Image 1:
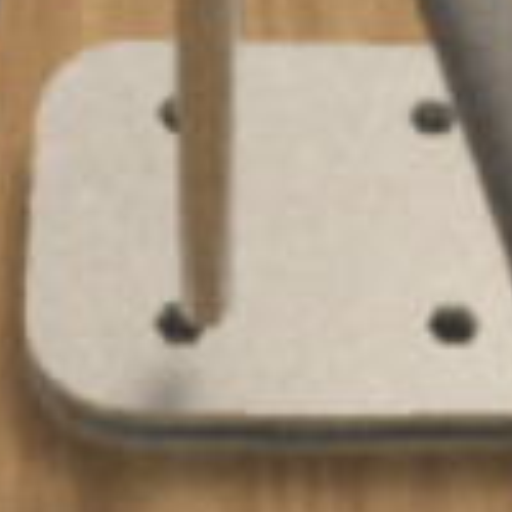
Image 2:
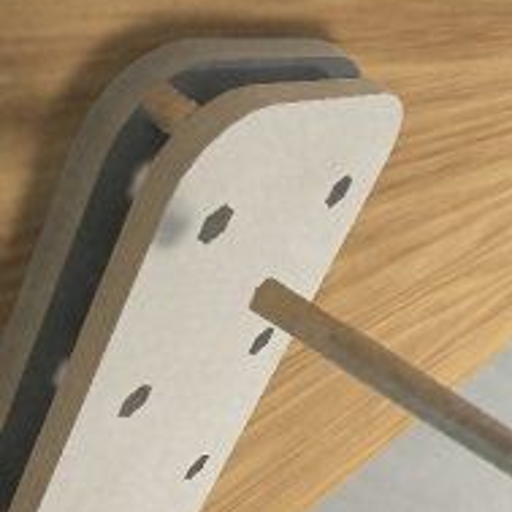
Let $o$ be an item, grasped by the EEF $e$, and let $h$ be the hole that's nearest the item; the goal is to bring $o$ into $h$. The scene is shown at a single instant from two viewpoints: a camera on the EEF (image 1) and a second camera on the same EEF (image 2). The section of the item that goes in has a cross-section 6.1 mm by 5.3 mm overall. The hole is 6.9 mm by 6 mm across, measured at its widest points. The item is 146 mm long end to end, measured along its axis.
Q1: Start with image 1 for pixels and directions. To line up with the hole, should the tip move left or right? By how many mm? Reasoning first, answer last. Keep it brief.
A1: Tip at [205, 310], hole at [181, 323]
Gap along the axis ≈ 9.3 mm
Pushed straight in, it lands at [201, 349]
Its miss has a component of 22.7 px right
Scale that way ≈ 8.49 px/mm
Offset = 22.7 / 8.49 = 2.7 mm
Final answer: left, 2.7 mm

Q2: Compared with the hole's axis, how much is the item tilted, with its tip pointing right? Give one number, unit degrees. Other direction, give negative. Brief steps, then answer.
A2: Tip at [205, 310]
50 mm back along its center line: [205, 36]
If it were straight, that would be at [232, 43]
The difference has a component of 27.5 px left
At about 10.46 px/mm, that's 27.5 / 10.46 = 2.6 mm
Its tail end leans asin(2.6 / 50) = 3° that way, so its tip points right
Final answer: +3

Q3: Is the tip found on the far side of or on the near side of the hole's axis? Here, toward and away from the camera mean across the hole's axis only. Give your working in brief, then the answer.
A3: Image 1: tip at [205, 310], hole at [181, 323]
Image 2: tip at [261, 293], hole at [215, 224]
Let g be the gap along the axis, d the offset away from image 1's camera, and s the offset to the right in image 1
s ≈ 2.7 mm
In image 1 it looks 1.8 mm out along the axis: 0.51 g + 0.86 d - 0.01 s = 1.8
In image 2 it looks 8.1 mm out along the axis: 0.94 g + 0.31 d + 0.15 s = 8.1
Solving: g = 9.3 mm, d = -3.4 mm
Final answer: near side
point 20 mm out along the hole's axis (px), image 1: [188, 234]
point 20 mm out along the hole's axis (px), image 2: [357, 326]
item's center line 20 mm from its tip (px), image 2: [403, 384]
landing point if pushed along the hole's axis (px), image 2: [191, 244]
